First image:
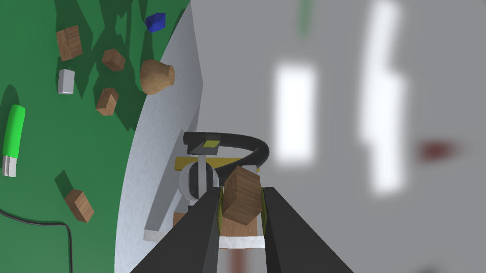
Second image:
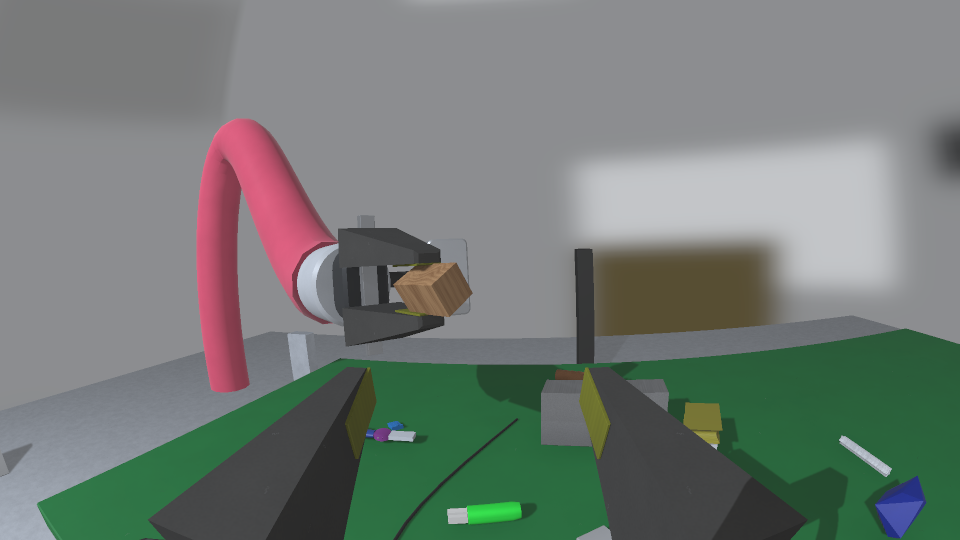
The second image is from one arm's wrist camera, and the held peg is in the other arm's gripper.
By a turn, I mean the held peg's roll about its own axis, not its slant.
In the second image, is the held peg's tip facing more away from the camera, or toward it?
toward
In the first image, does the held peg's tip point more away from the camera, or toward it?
away
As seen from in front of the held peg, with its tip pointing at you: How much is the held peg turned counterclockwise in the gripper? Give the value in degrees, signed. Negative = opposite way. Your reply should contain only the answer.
32
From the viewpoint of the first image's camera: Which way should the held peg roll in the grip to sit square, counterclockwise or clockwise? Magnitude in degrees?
counterclockwise, 32°
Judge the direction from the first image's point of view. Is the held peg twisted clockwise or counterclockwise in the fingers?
clockwise
